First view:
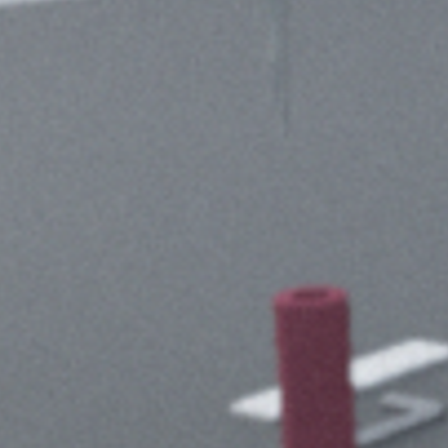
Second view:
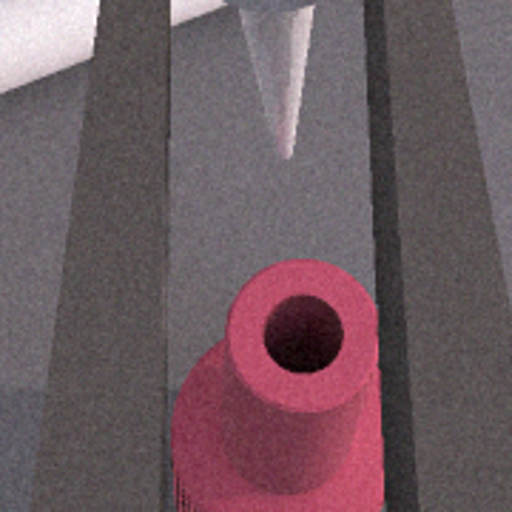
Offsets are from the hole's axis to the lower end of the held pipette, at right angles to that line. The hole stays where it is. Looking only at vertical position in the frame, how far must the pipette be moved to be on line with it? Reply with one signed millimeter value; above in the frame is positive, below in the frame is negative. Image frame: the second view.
-7.8 mm
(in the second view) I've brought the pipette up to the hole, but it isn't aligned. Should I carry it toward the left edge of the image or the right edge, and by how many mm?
The right edge, 2.5 mm
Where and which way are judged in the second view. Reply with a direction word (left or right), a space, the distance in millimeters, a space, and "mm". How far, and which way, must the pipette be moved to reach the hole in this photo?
right 2.5 mm
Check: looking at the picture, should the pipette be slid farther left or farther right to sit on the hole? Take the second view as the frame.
Farther right
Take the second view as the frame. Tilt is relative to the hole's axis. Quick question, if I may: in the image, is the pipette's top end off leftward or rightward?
It is off 3° leftward.
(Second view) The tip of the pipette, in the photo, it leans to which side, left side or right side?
right
